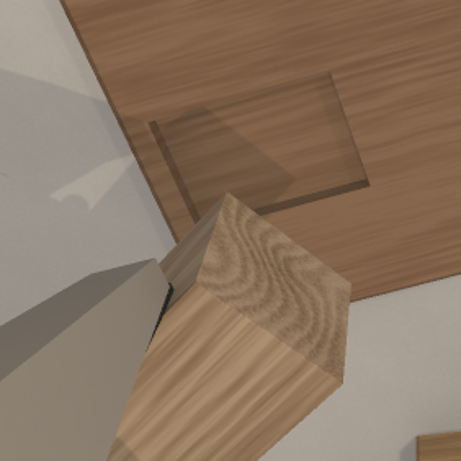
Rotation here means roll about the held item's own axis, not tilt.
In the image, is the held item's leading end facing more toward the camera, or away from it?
away

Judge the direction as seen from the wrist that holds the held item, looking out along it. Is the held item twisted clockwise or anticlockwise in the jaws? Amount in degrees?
30.6° anticlockwise
